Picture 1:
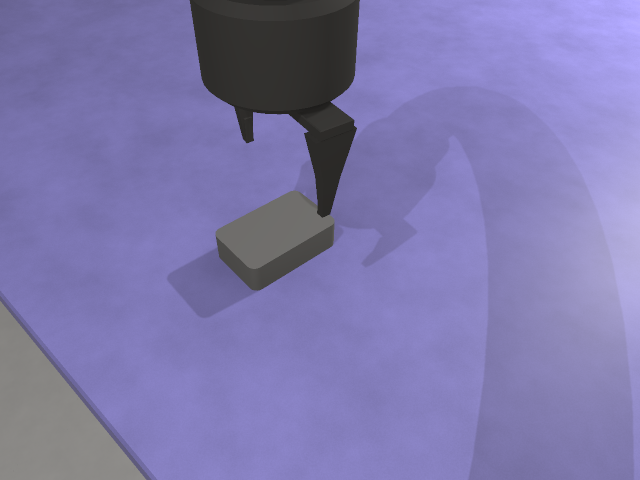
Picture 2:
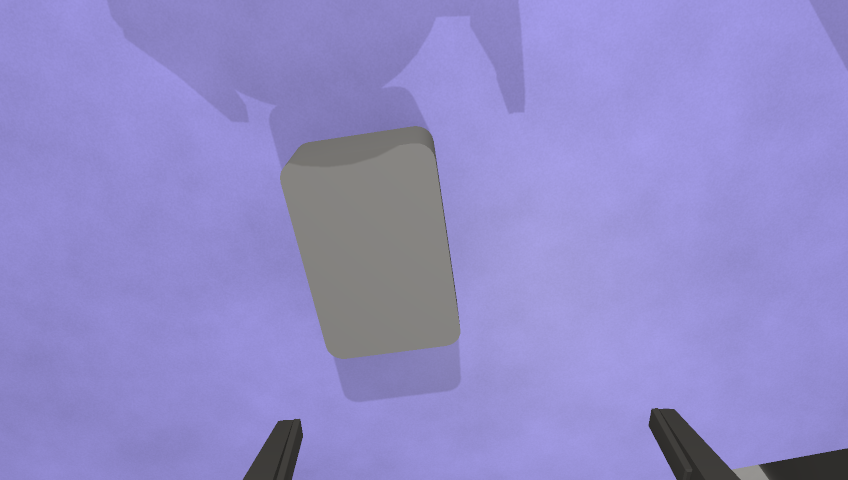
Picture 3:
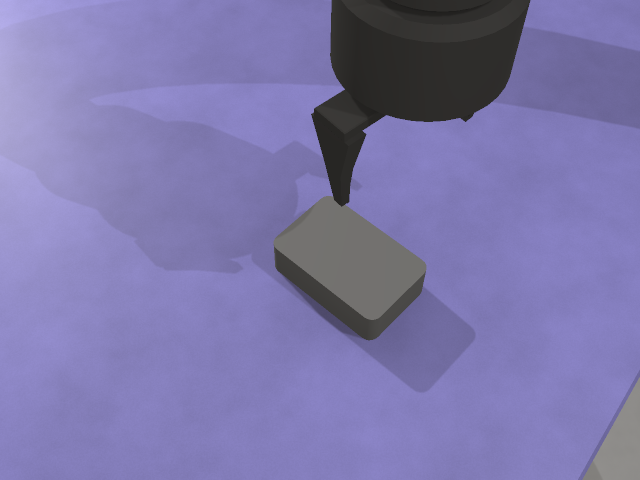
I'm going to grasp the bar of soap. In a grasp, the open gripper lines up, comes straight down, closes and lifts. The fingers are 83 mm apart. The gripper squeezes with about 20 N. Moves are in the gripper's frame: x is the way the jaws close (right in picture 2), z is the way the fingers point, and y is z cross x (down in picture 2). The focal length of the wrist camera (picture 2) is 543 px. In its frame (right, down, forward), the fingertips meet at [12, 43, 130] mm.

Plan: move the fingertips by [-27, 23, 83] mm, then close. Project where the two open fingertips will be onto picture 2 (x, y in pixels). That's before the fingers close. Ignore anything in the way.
[281, 317] and [490, 310]

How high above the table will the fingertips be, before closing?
10 mm

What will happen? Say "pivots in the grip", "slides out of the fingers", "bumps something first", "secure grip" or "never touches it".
secure grip

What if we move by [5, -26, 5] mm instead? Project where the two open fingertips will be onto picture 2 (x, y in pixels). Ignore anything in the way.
[313, 323] and [680, 311]

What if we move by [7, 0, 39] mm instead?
[351, 331] and [623, 322]
